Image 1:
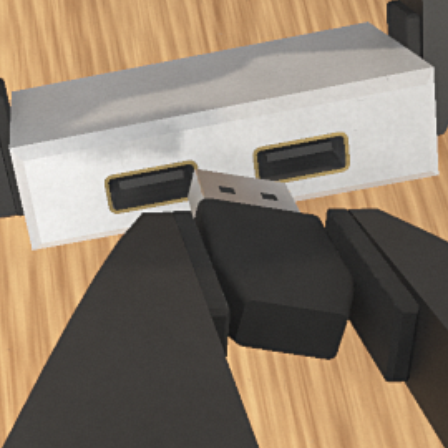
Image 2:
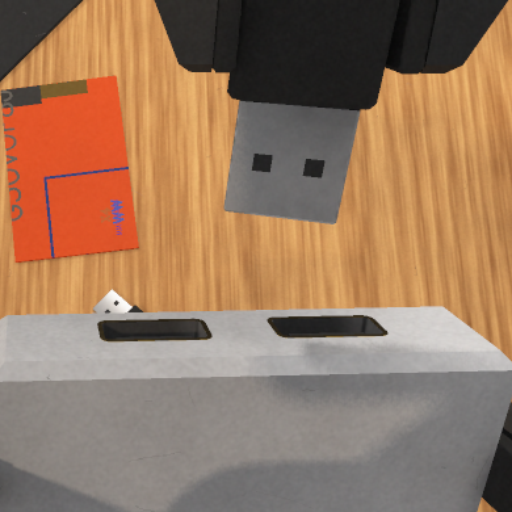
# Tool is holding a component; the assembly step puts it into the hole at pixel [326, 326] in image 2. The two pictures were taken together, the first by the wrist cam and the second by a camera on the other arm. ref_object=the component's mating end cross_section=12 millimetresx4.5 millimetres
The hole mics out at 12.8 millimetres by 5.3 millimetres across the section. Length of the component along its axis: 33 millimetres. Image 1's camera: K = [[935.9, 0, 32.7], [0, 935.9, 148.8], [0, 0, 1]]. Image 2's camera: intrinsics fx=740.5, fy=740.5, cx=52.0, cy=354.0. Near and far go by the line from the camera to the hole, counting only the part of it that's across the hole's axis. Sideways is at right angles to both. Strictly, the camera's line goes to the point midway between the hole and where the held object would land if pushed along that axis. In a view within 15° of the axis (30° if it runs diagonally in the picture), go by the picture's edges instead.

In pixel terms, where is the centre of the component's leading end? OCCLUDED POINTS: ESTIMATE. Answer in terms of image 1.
[236, 190]
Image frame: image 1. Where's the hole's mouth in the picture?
[152, 187]
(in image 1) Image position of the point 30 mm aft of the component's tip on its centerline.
[285, 314]
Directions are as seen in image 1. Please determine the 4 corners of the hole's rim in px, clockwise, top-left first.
[107, 179], [193, 163], [198, 195], [113, 211]
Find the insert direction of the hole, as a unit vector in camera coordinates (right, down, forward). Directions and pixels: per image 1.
[-0.01, -0.36, 0.93]
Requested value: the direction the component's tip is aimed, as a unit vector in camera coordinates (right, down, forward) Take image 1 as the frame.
[0.04, -0.37, 0.93]
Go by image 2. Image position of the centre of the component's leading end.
[279, 213]
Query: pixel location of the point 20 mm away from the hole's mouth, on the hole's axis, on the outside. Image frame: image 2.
[353, 168]
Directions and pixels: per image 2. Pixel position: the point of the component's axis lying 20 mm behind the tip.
[314, 16]
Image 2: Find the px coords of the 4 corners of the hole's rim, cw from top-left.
[270, 319], [367, 317], [384, 334], [282, 336]
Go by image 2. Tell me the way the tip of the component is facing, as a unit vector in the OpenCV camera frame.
[-0.04, 0.90, 0.44]
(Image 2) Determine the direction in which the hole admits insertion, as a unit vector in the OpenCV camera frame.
[0.01, 0.90, 0.44]
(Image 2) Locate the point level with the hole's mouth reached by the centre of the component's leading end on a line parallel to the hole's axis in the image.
[262, 344]
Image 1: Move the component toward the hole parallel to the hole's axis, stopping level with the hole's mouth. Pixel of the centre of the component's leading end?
[212, 145]
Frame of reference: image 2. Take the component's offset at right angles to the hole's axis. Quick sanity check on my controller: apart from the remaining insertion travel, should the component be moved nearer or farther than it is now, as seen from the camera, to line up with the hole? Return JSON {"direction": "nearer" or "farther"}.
{"direction": "farther"}
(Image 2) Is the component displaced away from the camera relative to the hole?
No
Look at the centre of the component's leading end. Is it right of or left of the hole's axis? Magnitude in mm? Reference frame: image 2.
left, 7 mm
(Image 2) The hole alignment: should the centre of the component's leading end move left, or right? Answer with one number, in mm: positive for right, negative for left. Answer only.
7
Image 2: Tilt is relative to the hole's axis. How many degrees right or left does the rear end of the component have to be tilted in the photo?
2.7° left.
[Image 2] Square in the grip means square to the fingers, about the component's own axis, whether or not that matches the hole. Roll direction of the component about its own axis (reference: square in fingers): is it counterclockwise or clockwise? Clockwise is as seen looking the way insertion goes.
clockwise
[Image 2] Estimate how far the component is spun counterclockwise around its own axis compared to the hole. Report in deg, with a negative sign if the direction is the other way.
-20.3
